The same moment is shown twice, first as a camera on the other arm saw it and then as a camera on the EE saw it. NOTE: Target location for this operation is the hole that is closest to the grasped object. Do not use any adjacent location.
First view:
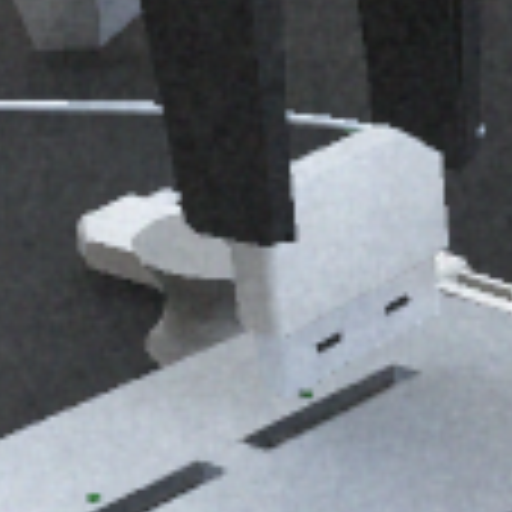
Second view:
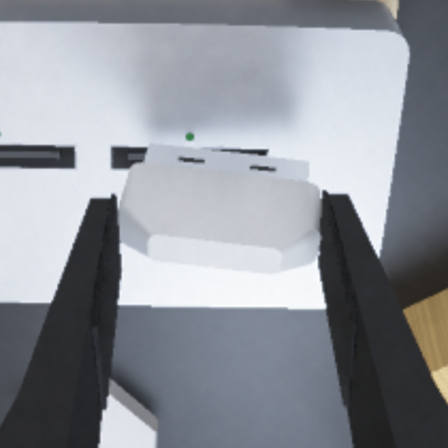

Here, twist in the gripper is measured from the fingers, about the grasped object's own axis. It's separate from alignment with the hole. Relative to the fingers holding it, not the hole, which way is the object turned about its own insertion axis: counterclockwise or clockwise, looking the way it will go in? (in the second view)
Clockwise
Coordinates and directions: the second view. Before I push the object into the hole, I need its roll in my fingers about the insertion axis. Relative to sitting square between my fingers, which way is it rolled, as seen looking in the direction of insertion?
Clockwise
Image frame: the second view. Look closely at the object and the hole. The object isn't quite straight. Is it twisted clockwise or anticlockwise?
clockwise
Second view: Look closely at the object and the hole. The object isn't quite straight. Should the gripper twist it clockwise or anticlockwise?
anticlockwise
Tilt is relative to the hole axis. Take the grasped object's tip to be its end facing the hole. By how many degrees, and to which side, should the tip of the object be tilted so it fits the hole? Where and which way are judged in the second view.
6.1° to the left
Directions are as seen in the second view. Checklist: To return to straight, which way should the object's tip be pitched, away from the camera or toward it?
The tip should be pitched 1.8° away from the camera.
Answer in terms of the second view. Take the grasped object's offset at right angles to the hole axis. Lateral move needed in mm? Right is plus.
-8.5 mm
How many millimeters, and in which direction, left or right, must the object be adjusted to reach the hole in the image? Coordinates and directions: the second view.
8.5 mm, left
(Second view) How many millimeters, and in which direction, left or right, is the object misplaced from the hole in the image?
8.5 mm, right
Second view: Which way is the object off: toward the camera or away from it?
Toward the camera, 2.5 mm.
